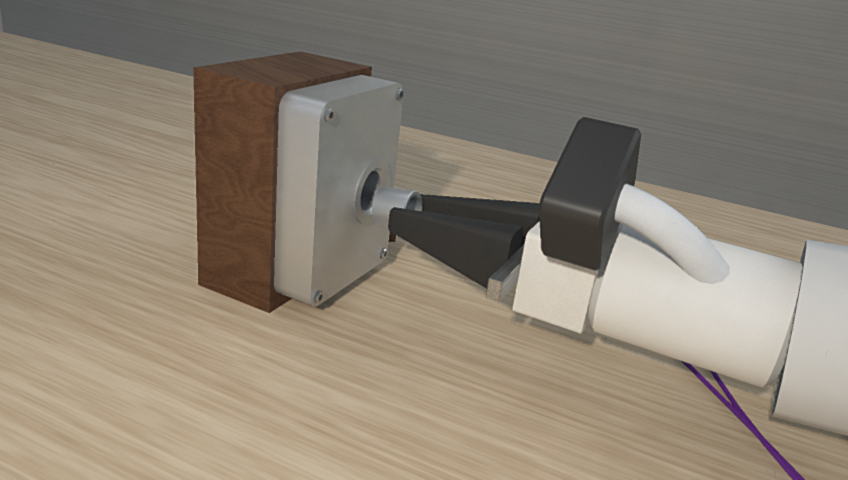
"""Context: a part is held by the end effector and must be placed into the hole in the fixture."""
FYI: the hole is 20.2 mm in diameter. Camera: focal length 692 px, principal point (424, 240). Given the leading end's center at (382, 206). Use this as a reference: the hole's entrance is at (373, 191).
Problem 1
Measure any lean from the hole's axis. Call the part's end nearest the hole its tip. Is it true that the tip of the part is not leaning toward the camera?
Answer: Yes

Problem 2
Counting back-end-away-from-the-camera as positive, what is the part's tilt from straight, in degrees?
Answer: -4.1 degrees
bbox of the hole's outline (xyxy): [362, 171, 383, 211]
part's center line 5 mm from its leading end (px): (391, 207)
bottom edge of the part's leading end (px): (379, 226)
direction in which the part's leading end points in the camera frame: [-0.89, -0.13, 0.44]
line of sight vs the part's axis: 60.0 degrees
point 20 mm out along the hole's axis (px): (409, 202)
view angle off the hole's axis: 62.8 degrees
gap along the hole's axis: 7.2 mm
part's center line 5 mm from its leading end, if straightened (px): (391, 209)
